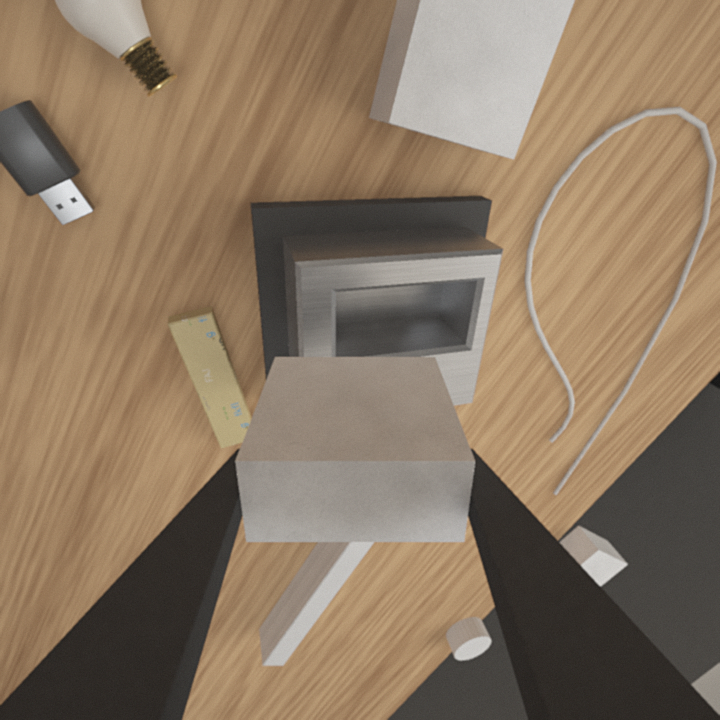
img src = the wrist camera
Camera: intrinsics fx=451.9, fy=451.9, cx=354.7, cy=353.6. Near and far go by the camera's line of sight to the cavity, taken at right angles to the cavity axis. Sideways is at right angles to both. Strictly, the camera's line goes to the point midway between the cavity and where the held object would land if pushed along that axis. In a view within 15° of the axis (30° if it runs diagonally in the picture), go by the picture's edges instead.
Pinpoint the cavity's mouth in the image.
(407, 322)

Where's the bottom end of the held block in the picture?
(355, 389)

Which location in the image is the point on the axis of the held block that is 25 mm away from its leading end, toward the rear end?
(355, 432)

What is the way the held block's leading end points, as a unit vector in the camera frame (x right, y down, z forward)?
[0.00, -0.41, 0.91]

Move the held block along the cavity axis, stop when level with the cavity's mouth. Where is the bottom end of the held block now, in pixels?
(336, 348)

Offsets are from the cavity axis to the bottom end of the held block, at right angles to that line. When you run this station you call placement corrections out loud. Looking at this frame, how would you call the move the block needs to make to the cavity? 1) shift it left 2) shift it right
2

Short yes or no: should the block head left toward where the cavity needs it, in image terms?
No

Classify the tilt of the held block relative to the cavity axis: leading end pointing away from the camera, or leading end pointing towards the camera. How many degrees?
14° away

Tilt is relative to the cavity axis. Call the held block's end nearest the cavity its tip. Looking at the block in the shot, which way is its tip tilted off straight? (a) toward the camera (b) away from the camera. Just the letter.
b

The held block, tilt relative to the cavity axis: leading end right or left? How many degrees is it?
10° right
